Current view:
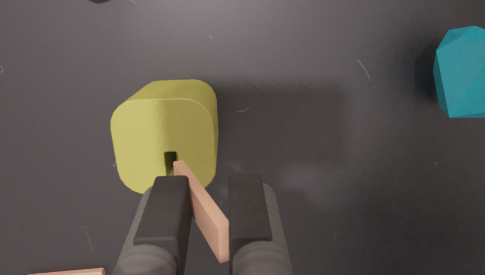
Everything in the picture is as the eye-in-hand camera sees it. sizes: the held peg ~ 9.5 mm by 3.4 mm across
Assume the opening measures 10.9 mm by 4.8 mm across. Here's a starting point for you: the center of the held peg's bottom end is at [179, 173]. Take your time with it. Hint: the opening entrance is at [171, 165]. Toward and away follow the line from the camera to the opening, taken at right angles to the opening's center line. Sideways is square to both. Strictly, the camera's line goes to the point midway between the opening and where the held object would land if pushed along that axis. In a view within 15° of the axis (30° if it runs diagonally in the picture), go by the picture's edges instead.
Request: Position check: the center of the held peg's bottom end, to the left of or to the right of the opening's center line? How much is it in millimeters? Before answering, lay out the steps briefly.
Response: Leading end at [179, 173], opening at [171, 165]
Gap along the axis ≈ 8.3 mm
Pushed straight in, it lands at [182, 163]
Its miss has a component of 9.2 px to the right
Scale that way ≈ 2.81 px/mm
Offset = 9.2 / 2.81 = 3.3 mm
Answer: 3.3 mm right
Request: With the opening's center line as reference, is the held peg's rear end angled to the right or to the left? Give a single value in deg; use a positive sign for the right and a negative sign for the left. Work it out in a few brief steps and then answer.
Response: Leading end at [179, 173]
30 mm back along its center line: [209, 220]
If it were straight, that would be at [162, 226]
The difference has a component of 43.0 px to the right
At about 3.96 px/mm, that's 43.0 / 3.96 = 10.9 mm
Its rear end leans asin(10.9 / 30) = 21° that way, so its leading end points to the left
Answer: 21
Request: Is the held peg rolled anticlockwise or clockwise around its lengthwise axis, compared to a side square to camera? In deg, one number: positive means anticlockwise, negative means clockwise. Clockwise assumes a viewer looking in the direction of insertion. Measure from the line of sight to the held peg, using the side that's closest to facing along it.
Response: -26
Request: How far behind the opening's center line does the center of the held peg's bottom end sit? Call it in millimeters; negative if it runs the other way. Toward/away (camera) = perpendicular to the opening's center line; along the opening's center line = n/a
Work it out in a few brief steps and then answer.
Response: Leading end at [179, 173], opening at [171, 165]
Gap along the axis ≈ 8.3 mm
Pushed straight in, it lands at [182, 163]
Its miss has a component of 5.3 px toward the viewer
Scale that way ≈ 2.53 px/mm
Offset = 5.3 / 2.53 = 2.1 mm
Answer: -2.1
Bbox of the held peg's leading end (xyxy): [173, 159, 185, 187]
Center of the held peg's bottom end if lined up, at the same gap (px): [167, 176]
